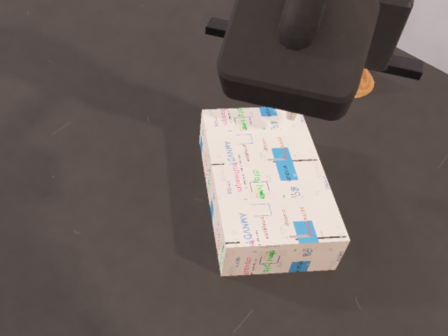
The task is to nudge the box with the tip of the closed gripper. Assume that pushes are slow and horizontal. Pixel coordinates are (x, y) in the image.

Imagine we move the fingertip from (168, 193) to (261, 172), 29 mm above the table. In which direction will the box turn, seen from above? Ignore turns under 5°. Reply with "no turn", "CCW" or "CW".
no turn
